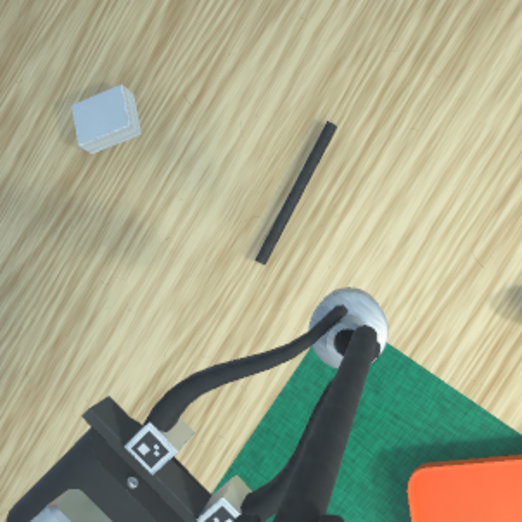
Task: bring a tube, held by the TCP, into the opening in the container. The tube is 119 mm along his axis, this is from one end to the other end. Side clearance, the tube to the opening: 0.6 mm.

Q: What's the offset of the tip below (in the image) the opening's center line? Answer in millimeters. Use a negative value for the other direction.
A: -2

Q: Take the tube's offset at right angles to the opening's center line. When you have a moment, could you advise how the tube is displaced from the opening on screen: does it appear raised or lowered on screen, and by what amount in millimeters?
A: Raised, 2 mm

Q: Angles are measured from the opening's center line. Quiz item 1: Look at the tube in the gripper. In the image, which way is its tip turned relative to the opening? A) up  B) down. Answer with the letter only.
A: A

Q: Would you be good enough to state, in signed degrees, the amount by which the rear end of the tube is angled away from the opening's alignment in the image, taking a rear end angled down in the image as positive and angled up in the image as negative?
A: +12°

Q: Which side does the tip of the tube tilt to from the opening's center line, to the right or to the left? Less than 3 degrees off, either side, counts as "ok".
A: right

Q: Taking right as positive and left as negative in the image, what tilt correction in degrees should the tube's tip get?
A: -8°
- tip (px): (365, 337)
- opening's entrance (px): (347, 342)
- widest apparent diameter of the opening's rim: 28 px
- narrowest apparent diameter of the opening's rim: 27 px
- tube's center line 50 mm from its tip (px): (344, 396)
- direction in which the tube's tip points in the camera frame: [0.22, -0.32, 0.92]

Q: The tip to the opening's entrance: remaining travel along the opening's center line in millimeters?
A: Unclear when looking along the axis: roughly 0 to 19 mm. A look from the side would settle it.
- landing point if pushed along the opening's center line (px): (365, 336)
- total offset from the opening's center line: 7 mm
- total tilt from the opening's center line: 15 degrees
